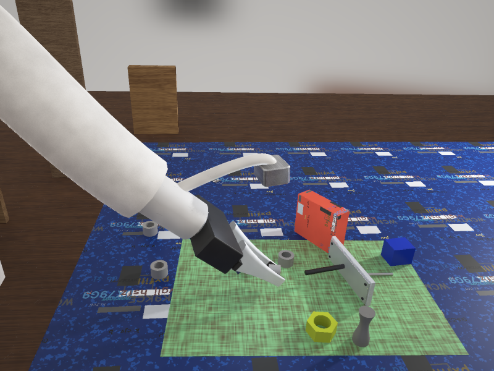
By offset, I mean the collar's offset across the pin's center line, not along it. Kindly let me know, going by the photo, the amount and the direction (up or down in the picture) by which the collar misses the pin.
Up, 4.5 mm
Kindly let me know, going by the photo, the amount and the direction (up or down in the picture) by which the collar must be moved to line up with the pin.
Down, 4.5 mm
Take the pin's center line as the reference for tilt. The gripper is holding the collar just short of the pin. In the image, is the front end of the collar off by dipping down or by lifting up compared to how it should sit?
down
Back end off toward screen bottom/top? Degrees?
Toward screen top, 14°
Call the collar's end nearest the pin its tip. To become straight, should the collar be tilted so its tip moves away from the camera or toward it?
It should be tilted so its tip moves away from the camera.
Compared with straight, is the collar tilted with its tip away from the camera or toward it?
It's tilted with its tip toward the camera.
